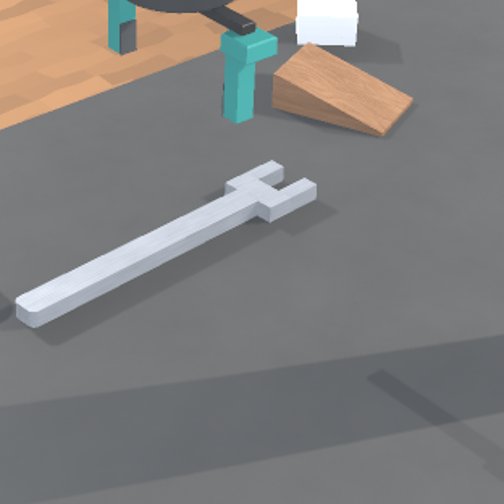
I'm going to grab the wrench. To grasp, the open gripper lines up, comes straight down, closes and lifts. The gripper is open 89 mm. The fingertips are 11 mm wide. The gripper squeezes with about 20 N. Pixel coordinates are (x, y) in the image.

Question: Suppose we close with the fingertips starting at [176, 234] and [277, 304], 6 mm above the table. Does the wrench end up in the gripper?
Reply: No.
